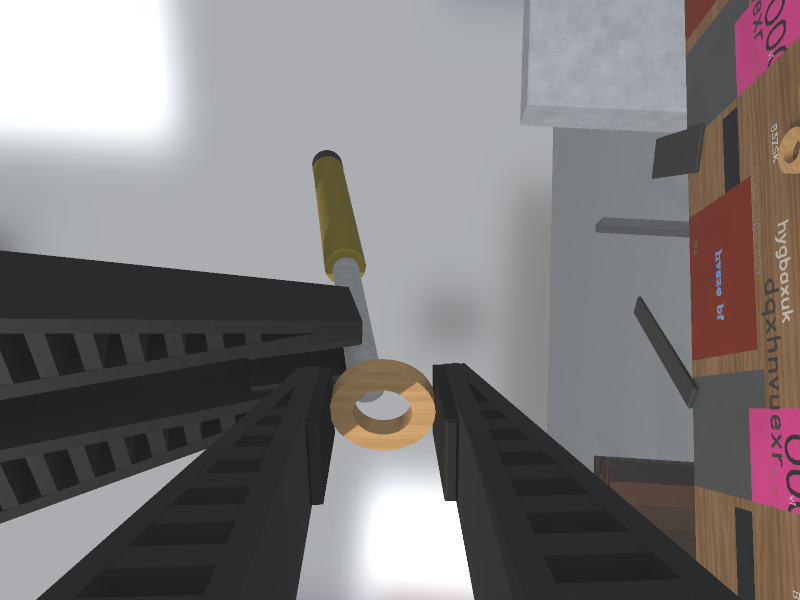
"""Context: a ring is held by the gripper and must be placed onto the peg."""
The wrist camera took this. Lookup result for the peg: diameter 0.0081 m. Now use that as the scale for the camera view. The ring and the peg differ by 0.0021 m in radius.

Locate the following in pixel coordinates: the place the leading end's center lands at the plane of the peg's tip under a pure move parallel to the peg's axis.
x=378, y=374
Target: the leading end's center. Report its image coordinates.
x=383, y=398
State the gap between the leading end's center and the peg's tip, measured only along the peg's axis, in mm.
8 mm
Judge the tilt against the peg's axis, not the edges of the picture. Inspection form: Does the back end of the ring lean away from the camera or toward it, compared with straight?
The back end leans 2° toward the camera.
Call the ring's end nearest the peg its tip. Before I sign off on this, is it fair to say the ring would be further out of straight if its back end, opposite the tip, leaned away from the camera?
No
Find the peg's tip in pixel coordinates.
x=367, y=391
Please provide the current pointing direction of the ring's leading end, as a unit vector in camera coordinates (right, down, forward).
[0.01, -0.54, 0.84]
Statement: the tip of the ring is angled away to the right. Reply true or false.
true
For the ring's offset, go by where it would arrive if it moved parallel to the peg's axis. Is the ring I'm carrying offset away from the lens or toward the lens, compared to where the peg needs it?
It's offset toward the lens.
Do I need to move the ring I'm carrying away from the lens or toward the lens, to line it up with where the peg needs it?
I need to move it away from the lens.
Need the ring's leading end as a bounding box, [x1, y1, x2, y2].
[332, 358, 434, 435]
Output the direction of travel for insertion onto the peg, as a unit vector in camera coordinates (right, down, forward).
[-0.16, -0.54, 0.83]
